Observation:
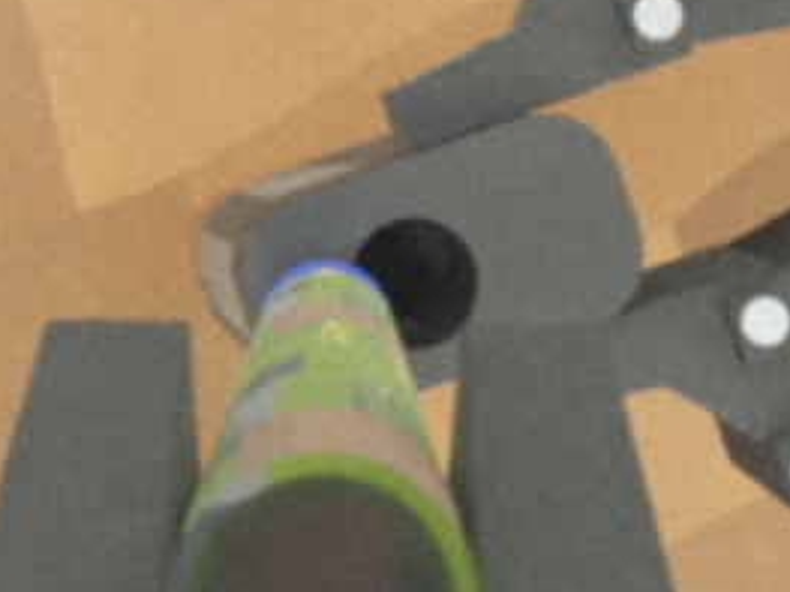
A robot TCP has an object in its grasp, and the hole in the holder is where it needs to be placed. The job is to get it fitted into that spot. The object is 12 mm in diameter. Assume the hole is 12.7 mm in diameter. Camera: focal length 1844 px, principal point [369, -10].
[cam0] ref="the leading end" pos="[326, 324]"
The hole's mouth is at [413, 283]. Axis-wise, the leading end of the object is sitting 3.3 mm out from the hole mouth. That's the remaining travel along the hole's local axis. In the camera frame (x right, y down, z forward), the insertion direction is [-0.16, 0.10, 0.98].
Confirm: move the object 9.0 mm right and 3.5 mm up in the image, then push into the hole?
Not yet. Tilt the object's tail end 8 deg right, pivoting on its leading end. Then make that move, and guide it straight in.
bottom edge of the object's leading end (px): [325, 378]
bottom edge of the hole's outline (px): [413, 350]
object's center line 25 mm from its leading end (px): [325, 358]
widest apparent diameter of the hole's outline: 134 px
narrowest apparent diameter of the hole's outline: 129 px
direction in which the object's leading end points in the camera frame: [-0.02, 0.07, 1.00]
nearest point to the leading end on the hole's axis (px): [420, 285]
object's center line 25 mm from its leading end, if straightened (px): [367, 349]
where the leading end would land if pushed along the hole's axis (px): [321, 321]
